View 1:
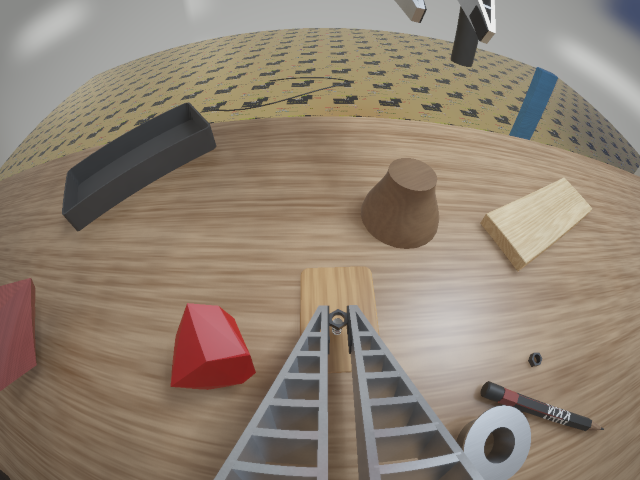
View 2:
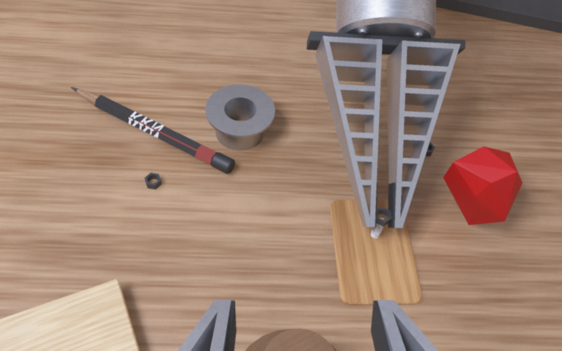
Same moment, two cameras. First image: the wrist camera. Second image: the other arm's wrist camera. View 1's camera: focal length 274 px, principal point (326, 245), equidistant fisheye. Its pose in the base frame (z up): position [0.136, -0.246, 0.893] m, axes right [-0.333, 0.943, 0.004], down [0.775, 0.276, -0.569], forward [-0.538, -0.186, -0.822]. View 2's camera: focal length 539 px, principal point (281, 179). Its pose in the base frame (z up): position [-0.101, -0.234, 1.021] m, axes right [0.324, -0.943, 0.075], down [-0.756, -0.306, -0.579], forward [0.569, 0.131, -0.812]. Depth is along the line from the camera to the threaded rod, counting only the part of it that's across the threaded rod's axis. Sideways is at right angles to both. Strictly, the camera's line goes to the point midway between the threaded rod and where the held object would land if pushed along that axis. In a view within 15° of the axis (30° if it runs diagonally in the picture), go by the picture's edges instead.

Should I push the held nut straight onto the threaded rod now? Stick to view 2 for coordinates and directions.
Yes. It's lined up and straight, so guide it straight on.
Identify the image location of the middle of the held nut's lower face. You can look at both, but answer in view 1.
(338, 321)
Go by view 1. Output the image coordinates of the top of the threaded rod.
(337, 322)
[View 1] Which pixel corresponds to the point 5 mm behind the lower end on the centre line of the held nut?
(338, 318)
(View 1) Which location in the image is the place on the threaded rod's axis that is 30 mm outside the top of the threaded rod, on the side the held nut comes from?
(340, 302)
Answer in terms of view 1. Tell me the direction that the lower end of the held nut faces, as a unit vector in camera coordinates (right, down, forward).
[0.00, 0.57, 0.82]
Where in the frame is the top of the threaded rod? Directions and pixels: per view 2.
(380, 221)
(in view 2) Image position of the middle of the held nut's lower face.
(381, 218)
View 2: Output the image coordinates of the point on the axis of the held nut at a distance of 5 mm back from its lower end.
(383, 214)
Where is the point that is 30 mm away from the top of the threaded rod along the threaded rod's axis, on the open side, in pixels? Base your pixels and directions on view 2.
(392, 193)
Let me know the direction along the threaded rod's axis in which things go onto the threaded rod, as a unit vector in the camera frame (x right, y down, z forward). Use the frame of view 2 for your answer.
[-0.07, 0.58, 0.81]
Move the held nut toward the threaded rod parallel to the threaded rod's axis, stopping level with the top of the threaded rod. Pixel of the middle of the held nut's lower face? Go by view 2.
(380, 221)
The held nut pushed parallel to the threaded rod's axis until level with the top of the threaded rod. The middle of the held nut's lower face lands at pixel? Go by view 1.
(337, 322)
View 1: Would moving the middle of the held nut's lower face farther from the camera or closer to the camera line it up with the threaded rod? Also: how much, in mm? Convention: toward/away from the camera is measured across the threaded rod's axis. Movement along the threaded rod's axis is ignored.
0.0 mm
